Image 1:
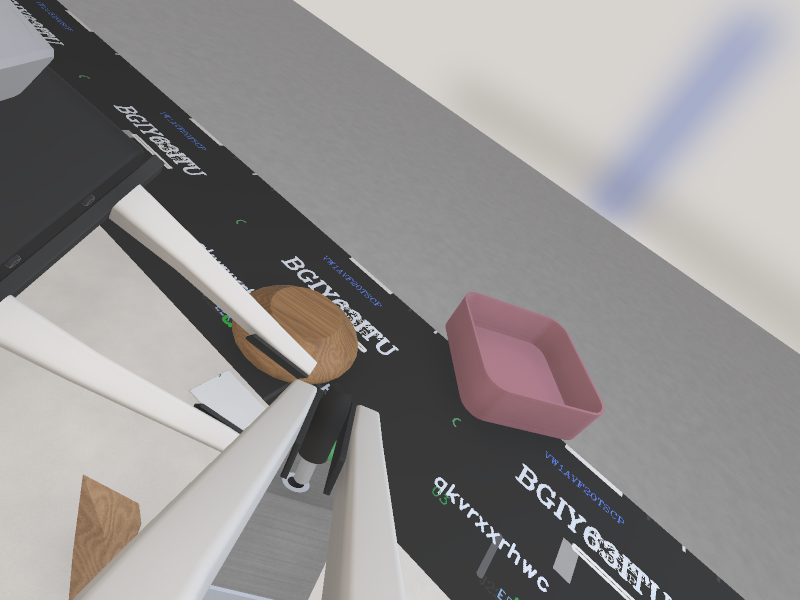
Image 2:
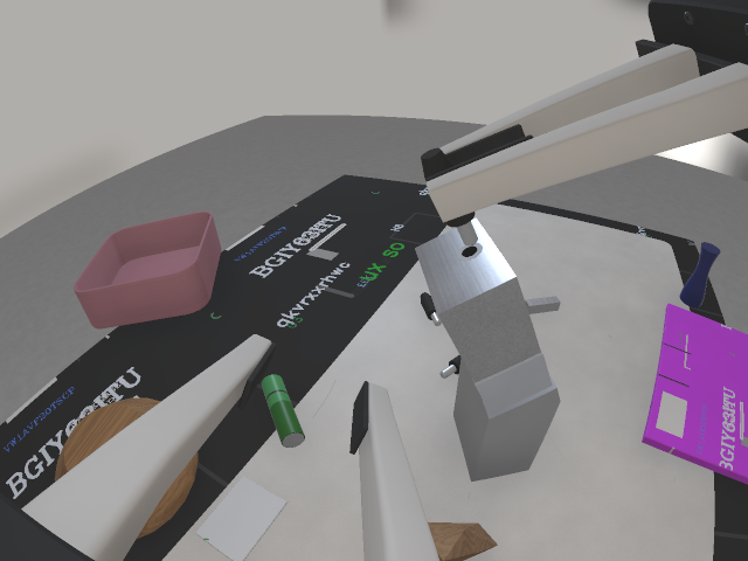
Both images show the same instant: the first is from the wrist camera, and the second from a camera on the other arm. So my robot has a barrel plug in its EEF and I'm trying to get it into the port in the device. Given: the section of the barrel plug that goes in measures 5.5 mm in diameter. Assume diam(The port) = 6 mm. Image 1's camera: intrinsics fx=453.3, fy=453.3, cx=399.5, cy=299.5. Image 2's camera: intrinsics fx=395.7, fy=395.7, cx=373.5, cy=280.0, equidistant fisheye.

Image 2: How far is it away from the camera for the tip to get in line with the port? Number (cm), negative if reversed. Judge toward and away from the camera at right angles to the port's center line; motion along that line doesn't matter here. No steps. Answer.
-0.1

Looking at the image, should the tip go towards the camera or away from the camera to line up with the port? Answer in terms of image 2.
Towards

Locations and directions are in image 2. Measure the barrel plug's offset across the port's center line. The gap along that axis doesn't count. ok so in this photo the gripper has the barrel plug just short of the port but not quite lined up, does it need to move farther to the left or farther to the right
farther to the left
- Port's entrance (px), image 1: (295, 482)
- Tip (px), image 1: (300, 480)
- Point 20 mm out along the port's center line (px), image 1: (317, 433)
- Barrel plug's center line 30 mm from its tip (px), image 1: (334, 405)
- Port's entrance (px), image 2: (469, 251)
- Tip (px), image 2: (471, 242)
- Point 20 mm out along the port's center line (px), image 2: (448, 206)
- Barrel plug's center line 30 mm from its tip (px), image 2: (438, 170)
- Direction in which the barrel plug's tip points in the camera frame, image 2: [0.47, 0.72, 0.52]
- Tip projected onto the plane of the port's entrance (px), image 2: (474, 247)
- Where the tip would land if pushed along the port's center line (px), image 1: (297, 486)

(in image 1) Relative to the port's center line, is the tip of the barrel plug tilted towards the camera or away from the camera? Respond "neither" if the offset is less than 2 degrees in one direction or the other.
neither
